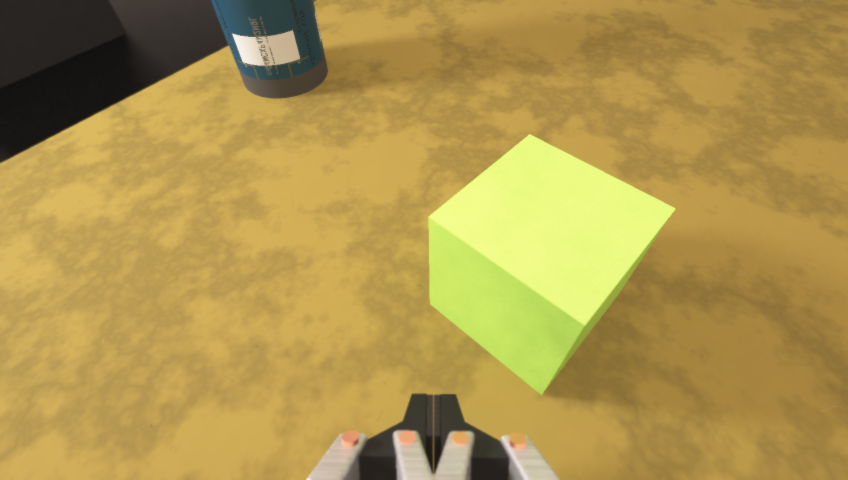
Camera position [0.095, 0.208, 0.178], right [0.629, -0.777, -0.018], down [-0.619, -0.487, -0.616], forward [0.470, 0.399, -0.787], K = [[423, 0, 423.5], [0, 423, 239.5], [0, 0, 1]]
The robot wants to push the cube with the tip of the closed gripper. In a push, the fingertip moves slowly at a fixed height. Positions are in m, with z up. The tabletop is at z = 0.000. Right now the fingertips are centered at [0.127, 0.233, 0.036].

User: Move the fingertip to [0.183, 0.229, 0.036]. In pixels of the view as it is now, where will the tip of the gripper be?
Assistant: [533, 299]

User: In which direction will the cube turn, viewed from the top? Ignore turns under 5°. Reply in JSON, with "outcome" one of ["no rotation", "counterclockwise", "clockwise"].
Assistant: {"outcome": "counterclockwise"}

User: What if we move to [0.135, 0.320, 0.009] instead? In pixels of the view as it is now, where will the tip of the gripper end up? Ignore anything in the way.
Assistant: [298, 294]

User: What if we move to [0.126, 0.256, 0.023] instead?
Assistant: [383, 385]

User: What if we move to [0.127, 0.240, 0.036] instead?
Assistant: [418, 399]

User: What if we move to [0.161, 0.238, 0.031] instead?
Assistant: [480, 335]
